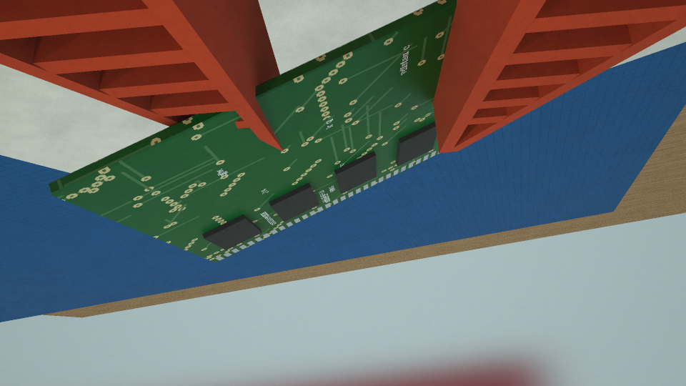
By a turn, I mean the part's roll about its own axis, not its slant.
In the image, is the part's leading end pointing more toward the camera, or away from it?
Away
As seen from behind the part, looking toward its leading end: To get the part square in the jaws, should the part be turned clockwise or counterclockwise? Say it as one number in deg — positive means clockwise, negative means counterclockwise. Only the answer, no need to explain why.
23
